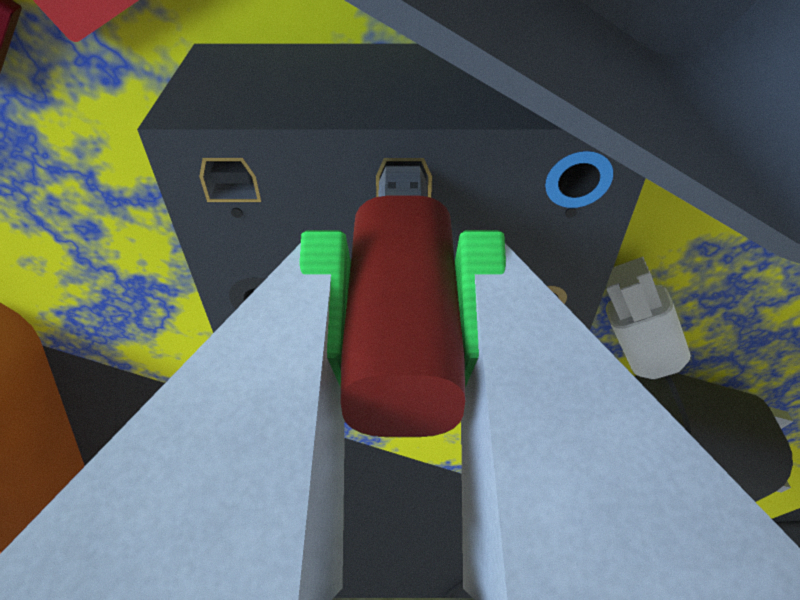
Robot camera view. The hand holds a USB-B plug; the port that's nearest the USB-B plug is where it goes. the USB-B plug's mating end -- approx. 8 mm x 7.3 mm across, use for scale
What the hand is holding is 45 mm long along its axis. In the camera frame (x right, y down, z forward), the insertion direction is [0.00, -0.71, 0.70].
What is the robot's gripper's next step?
It's lined up and straight, so guide it straight in.
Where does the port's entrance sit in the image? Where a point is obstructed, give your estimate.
[403, 180]
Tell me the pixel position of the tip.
[402, 184]
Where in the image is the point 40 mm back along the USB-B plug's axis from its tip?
[402, 375]
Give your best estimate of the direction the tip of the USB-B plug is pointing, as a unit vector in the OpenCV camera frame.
[0.00, -0.71, 0.70]
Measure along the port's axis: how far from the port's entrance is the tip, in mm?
1 mm
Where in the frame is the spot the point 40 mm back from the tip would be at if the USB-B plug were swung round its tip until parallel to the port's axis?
[402, 375]
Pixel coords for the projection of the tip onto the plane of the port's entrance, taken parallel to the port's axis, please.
[402, 180]
